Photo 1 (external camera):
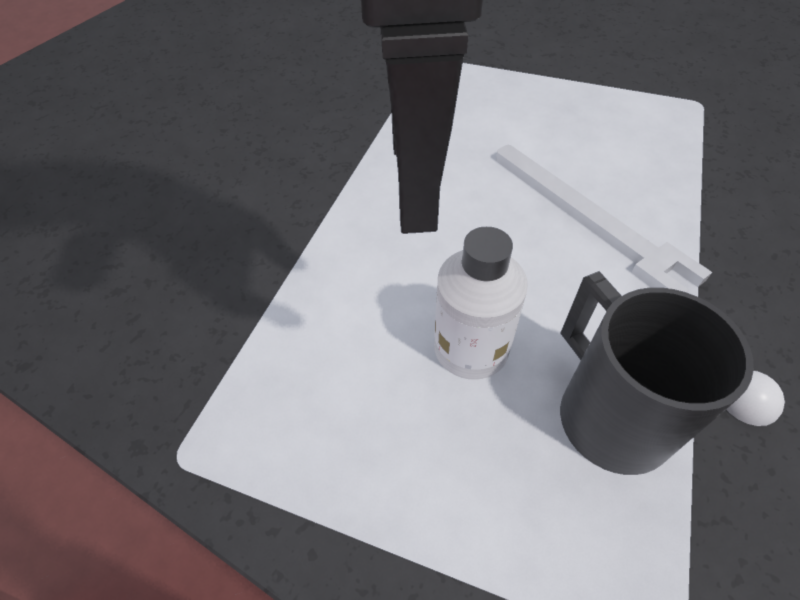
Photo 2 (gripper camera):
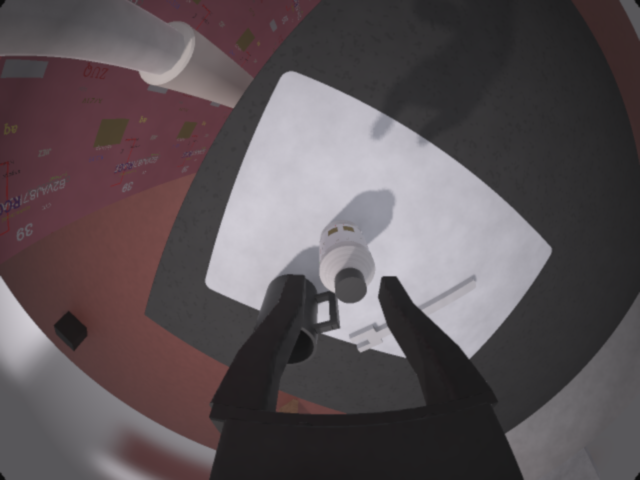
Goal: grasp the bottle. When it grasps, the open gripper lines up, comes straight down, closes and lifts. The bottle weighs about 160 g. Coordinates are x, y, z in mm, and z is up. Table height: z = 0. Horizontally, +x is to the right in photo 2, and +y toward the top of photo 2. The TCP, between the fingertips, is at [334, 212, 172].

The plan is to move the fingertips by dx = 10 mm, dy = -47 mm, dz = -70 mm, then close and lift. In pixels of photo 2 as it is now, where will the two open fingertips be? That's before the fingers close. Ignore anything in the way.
[322, 287] and [367, 288]

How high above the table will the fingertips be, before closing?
102 mm

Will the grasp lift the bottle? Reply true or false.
true

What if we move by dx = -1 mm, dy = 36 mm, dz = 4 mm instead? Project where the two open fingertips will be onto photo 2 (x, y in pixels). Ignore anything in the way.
[301, 227] and [387, 230]

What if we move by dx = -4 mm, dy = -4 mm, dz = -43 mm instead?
[302, 258] and [360, 259]
